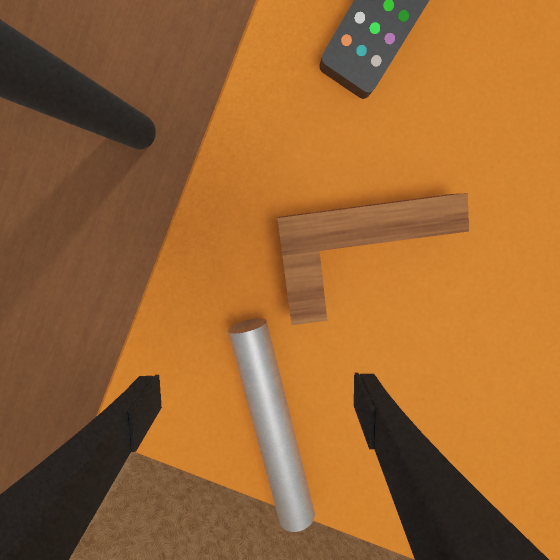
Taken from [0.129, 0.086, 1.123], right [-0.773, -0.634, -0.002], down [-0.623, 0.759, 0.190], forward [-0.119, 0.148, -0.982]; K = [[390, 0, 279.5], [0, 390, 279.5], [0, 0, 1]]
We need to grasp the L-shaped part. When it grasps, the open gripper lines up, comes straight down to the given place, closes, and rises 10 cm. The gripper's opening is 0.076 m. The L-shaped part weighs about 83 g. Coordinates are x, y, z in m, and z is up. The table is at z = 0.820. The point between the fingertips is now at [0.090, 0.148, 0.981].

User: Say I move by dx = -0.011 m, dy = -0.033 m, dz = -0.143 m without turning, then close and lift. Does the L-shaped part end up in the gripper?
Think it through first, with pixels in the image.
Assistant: Open fingertips: [256, 278] and [358, 277]
Their height above the table: 0.017 m
Way in: clear.
The fingers overlap it by 0.011 m from their tips.
Width at the pads: 0.028 m
Once gripped, the pads press on it about 5° from head-on.
Weight: about 83 g
Center of mass: [350, 241], 0.044 m horizontally from the middle of where it's gripped
The pads can hold that.
Answer: Yes

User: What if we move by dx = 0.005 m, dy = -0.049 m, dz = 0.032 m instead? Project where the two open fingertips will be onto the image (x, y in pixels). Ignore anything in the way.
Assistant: [212, 310] and [471, 308]

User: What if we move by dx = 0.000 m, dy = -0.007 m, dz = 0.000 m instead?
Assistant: [171, 378] and [365, 376]

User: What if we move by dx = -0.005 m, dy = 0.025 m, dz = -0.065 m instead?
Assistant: [177, 373] and [310, 372]

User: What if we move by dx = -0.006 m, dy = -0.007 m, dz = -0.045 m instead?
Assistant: [206, 346] and [356, 345]
